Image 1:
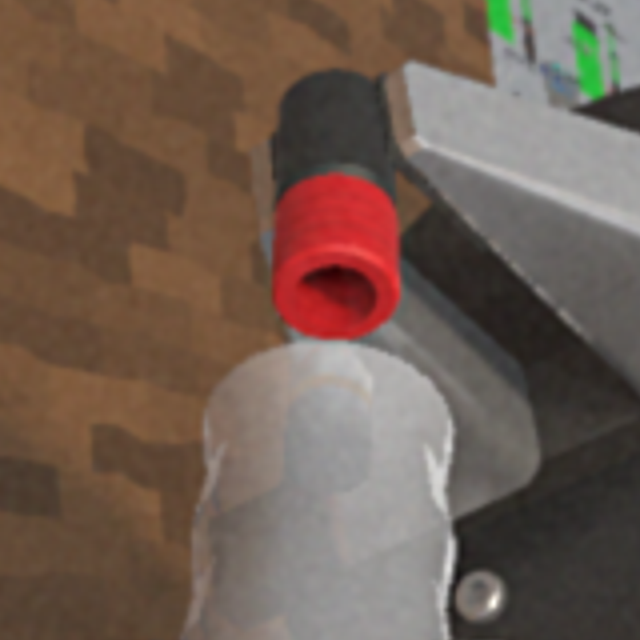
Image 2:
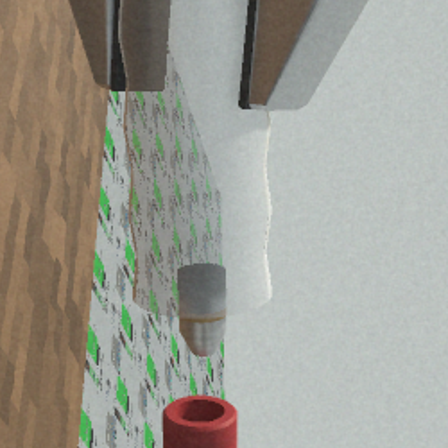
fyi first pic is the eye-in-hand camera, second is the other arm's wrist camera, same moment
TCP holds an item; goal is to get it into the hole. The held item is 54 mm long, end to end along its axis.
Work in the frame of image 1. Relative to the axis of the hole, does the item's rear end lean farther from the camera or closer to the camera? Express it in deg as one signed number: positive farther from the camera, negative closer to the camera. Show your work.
If it were straight, the item would be seen about 43° from end-on
It's seen about 43° from end-on
Its rear end leans 43 - 43 = 0°
So: 0
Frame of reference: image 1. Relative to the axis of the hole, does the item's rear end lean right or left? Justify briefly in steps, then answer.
Tip at (332, 356)
20 mm back along its center line: (321, 569)
If it were straight, that would be at (332, 569)
The difference has a component of 11.0 px left
At about 15.57 px/mm, that's 11.0 / 15.57 = 0.7 mm
Its rear end leans asin(0.7 / 20) = 2° that way, so its tip points right
So: left
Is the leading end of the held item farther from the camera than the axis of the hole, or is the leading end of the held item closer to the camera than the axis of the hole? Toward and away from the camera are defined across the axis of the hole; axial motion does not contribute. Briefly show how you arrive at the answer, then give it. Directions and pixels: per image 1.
Image 1: tip at (332, 356), hole at (335, 297)
Image 2: tip at (203, 351), hole at (200, 410)
Let g be the gap along the axis, d the offset away from image 1's camera, and s the offset to the right in image 1
s ≈ -0.2 mm
In image 1 it looks 4.2 mm out along the axis: 0.66 g + 0.75 d = 4.2
In image 2 it looks 7.3 mm out along the axis: 0.89 g - 0.38 d - 0.26 s = 7.3
Solving: g = 7.7 mm, d = -1.1 mm
So: closer
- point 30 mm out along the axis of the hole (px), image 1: (335, 609)
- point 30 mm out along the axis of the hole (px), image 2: (200, 179)
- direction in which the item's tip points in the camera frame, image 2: [0.03, 0.94, 0.34]
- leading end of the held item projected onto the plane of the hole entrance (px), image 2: (203, 406)
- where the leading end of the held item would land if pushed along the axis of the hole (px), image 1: (332, 285)
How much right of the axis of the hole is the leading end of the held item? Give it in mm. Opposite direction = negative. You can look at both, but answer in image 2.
+0.5
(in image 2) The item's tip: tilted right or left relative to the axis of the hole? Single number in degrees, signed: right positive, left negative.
+2
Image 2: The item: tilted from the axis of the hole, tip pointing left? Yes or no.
no
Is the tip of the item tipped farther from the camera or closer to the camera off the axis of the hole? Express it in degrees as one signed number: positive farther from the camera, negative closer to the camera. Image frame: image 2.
-1
